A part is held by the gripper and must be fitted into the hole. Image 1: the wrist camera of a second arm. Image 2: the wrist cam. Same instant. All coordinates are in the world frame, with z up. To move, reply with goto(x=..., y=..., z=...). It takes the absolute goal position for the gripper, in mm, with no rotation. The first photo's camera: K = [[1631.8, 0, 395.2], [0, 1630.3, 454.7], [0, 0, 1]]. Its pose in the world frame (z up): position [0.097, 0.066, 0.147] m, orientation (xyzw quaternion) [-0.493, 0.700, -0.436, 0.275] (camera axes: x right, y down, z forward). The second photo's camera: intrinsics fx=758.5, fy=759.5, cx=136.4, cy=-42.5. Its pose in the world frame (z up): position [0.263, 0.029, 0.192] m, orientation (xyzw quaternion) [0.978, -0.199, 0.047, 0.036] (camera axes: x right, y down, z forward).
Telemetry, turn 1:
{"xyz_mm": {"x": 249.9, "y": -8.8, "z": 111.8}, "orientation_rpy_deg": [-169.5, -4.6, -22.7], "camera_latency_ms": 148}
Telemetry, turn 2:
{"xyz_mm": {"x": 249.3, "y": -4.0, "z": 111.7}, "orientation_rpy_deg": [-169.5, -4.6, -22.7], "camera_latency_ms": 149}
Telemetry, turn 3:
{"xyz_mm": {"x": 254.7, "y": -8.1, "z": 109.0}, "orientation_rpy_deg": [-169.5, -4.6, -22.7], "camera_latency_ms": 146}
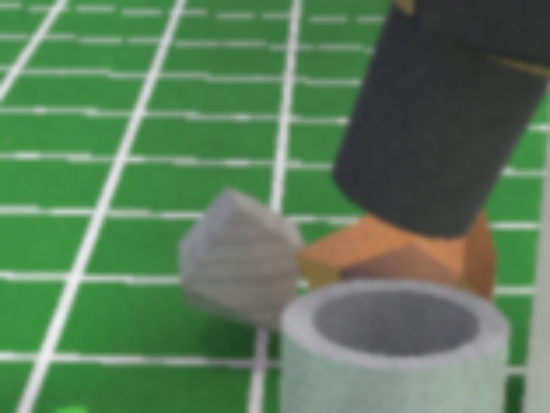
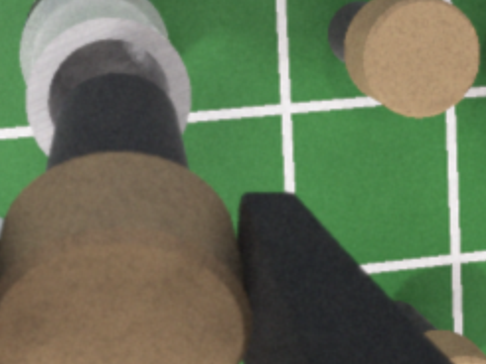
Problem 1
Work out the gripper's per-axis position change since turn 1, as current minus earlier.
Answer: {"x": 4.8, "y": 0.7, "z": -2.8}
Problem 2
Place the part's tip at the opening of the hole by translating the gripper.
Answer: goto(x=254.7, y=-8.1, z=93.9)
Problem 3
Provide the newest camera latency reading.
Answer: 146 ms
